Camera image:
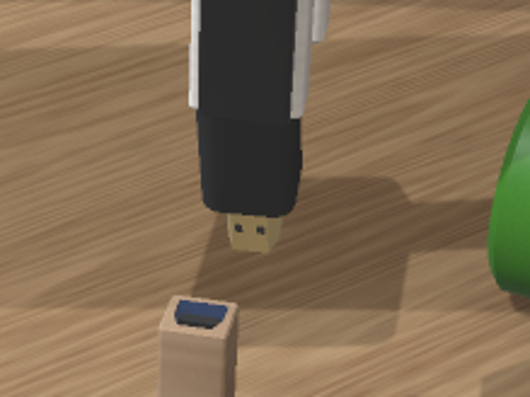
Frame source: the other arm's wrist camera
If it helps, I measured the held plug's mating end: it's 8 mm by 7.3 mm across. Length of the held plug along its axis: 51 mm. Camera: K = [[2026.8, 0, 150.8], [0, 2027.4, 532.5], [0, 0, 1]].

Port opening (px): [199, 314]
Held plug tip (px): [254, 234]
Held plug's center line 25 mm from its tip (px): [250, 126]
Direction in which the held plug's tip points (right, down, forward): [0.07, 0.51, 0.86]
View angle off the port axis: 58°
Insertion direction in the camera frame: [-0.01, 0.78, 0.62]
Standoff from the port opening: 0.016 m
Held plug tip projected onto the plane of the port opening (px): [249, 321]
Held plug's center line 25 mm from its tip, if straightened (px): [261, 88]
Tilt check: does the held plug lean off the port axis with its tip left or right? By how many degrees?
Right, 3°
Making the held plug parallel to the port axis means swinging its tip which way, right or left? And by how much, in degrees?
Left, 3°
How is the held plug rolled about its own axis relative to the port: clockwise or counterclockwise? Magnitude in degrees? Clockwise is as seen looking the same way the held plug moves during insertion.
Counterclockwise, 3°
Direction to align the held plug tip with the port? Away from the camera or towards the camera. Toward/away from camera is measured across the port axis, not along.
Away
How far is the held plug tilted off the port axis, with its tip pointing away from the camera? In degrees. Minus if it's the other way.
21
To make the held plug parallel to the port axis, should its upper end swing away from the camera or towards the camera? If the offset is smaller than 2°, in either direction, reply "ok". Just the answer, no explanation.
Away
